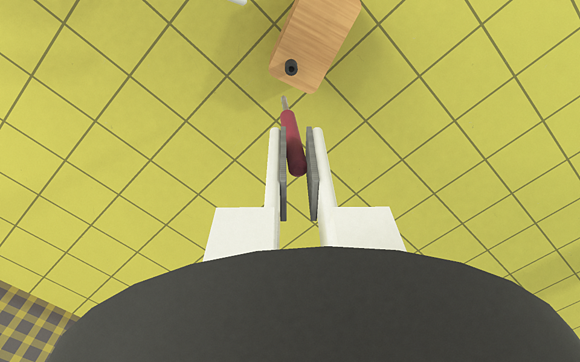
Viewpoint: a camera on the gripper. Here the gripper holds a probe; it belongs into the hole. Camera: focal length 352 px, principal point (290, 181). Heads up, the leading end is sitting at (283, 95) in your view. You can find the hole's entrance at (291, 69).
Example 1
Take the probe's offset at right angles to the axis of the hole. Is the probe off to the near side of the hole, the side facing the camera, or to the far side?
far
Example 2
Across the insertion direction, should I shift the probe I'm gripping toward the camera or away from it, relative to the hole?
I should shift it toward the camera.
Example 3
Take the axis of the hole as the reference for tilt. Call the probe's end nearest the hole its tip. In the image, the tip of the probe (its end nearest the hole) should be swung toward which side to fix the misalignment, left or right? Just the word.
right
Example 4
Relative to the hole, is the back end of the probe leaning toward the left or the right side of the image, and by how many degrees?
Toward the right side, 4 degrees
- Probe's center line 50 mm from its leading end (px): (291, 133)
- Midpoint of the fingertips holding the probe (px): (295, 144)
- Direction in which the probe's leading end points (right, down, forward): [-0.09, -0.55, 0.83]
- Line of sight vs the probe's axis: 20°
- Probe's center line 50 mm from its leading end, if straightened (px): (282, 133)
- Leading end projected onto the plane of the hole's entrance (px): (283, 88)
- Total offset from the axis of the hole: 12 mm
